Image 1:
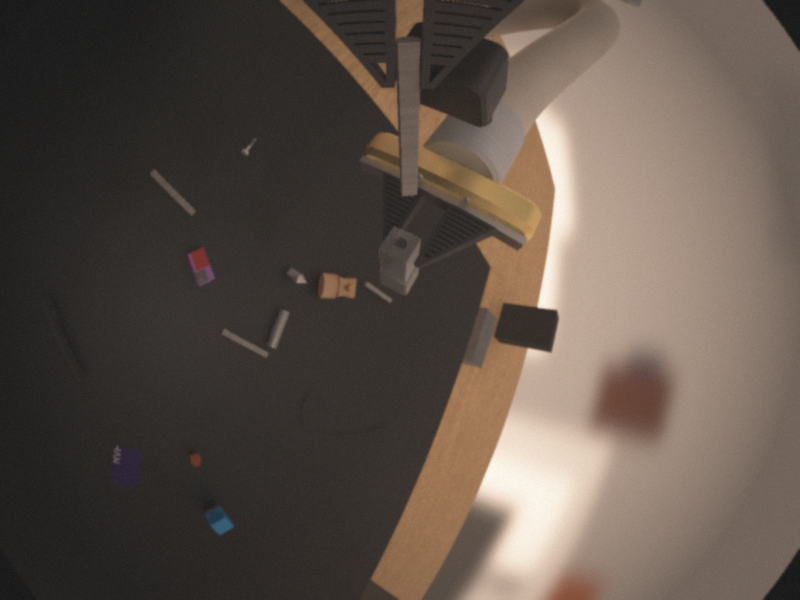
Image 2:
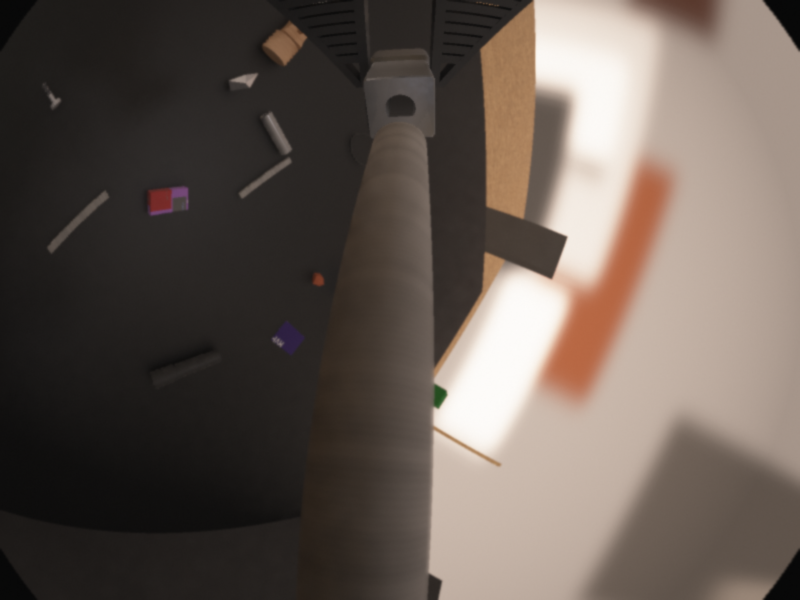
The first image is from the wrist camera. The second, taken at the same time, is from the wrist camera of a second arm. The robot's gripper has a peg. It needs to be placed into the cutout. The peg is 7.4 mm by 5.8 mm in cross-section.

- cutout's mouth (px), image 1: (399, 243)
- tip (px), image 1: (408, 192)
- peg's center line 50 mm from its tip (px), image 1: (408, 96)
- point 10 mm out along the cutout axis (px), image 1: (400, 234)
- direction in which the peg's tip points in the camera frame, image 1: [0.02, 0.33, 0.94]
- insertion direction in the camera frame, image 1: [-0.01, 0.31, 0.95]
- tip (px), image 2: (399, 145)
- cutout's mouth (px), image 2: (400, 108)
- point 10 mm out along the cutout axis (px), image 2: (400, 121)
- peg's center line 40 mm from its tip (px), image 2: (366, 503)
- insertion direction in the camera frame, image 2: [0.01, -0.83, 0.56]
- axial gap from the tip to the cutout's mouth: 3.8 cm
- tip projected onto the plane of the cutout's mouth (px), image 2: (401, 83)
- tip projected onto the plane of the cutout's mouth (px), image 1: (406, 234)
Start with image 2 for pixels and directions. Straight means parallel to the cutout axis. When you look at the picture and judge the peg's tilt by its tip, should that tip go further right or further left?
The tip should go further left.
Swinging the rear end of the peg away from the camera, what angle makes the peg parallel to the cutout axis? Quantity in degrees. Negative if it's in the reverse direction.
0
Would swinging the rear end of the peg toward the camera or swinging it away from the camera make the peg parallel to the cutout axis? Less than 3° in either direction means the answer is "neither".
neither
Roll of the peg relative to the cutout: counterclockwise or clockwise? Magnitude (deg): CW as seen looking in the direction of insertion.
counterclockwise, 34°
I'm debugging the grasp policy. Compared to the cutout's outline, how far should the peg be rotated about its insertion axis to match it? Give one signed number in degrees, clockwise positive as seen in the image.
34°
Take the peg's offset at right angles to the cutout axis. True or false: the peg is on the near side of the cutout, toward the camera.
True
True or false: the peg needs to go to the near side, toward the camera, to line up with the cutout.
False
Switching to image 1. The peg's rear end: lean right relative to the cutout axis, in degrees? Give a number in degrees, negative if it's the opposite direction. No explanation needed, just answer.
-2
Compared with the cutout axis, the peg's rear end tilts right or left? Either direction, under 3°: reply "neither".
neither
